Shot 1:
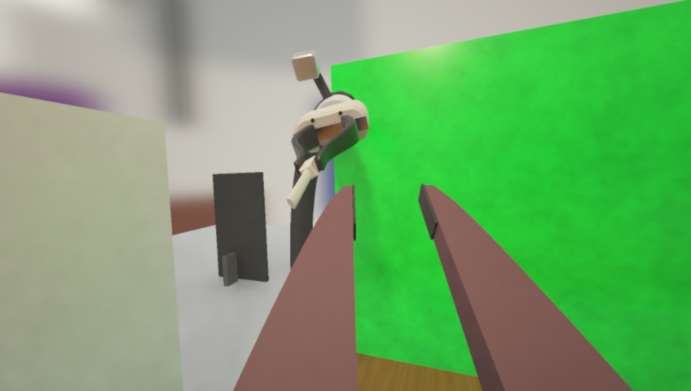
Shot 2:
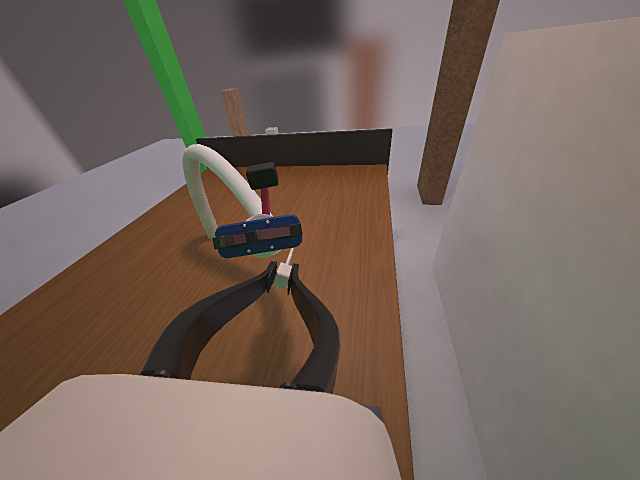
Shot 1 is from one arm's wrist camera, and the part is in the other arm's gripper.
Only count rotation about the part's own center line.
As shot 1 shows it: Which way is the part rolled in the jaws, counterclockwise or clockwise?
Counterclockwise
